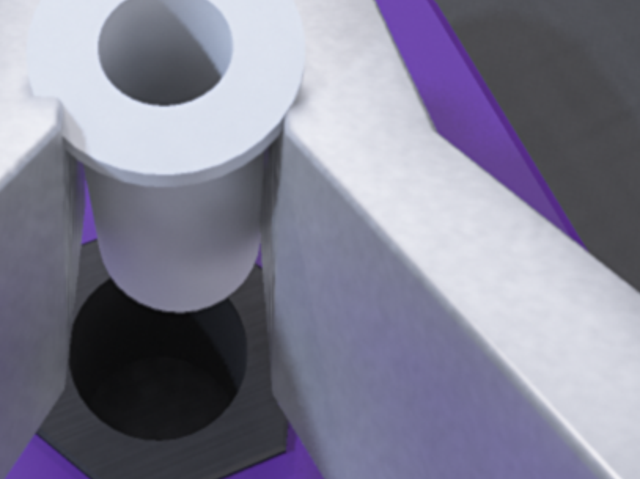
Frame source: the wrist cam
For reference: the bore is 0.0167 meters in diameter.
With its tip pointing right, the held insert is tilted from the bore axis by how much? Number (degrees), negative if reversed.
2

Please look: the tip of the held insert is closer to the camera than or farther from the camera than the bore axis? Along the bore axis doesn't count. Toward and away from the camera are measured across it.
farther

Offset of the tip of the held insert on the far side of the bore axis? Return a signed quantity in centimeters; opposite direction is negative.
0.51

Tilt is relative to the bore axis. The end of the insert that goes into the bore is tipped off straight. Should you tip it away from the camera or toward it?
toward

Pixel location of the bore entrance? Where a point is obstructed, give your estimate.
(157, 349)

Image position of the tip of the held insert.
(179, 232)

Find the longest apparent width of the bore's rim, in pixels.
180

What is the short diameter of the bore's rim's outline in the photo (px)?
175

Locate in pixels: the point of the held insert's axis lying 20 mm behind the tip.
(171, 131)

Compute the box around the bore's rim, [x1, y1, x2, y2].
[67, 264, 247, 440]

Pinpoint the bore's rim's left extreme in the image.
(67, 350)

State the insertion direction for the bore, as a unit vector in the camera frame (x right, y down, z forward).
[0.02, 0.58, 0.81]

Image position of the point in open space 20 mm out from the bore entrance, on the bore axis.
(155, 264)

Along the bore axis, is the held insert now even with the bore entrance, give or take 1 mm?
no

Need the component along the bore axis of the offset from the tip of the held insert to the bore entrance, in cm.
1.46
